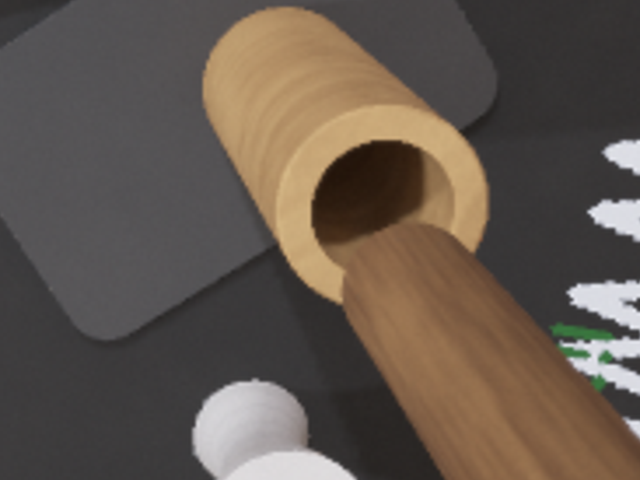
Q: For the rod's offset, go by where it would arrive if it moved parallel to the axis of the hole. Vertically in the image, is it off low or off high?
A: Low
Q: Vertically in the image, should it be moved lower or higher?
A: Higher
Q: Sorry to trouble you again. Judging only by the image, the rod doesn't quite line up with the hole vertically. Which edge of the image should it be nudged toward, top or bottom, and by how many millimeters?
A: Top, 5.0 mm
